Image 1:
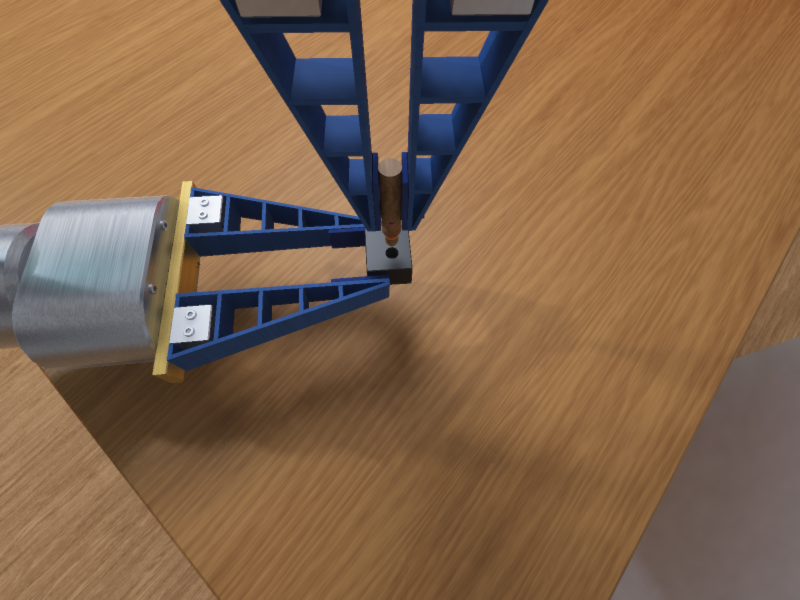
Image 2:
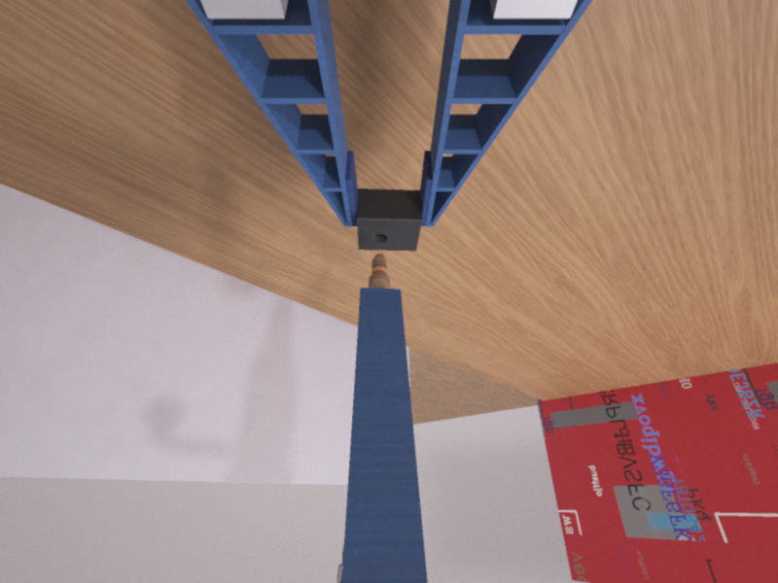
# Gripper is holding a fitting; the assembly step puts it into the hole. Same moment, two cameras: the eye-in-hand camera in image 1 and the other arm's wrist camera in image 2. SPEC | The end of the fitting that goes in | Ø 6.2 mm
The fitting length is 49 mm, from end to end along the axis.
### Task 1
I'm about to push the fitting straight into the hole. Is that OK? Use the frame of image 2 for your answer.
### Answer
Yes. It's lined up and straight, so slide it straight in.
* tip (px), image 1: (391,243)
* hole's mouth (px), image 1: (392,252)
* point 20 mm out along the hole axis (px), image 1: (391,229)
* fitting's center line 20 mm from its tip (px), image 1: (391,217)
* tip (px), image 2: (379,255)
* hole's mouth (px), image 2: (379,238)
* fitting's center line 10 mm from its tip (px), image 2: (379,276)
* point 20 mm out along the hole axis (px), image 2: (379,279)
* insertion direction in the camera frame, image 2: [0.00, -0.89, 0.46]
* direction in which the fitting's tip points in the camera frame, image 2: [0.00, -0.89, 0.46]
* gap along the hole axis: 8.8 mm
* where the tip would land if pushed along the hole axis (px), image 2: (379,238)
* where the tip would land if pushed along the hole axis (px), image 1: (392,252)

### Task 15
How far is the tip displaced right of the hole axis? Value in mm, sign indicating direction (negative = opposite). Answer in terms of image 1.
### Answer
0.0

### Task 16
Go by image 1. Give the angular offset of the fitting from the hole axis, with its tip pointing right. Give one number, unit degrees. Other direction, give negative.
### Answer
0

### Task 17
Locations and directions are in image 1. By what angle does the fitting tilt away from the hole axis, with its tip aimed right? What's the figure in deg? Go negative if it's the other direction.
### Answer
0
